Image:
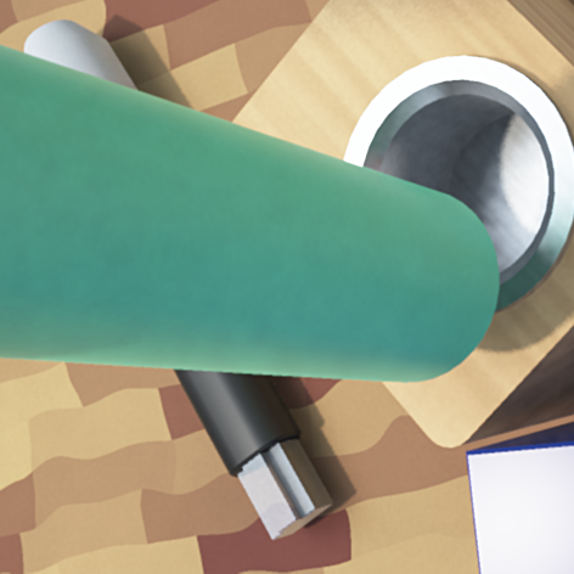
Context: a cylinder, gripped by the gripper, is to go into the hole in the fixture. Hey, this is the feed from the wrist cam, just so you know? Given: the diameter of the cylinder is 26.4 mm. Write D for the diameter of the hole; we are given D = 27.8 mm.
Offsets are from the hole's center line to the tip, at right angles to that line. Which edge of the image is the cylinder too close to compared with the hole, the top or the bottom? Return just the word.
bottom

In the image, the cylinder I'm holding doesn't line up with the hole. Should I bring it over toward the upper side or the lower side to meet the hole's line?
upper

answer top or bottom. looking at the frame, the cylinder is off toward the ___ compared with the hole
bottom

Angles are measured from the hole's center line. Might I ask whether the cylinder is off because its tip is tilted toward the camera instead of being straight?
Yes

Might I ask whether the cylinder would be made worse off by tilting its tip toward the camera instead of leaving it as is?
Yes

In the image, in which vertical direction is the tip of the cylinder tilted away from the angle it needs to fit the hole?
Down
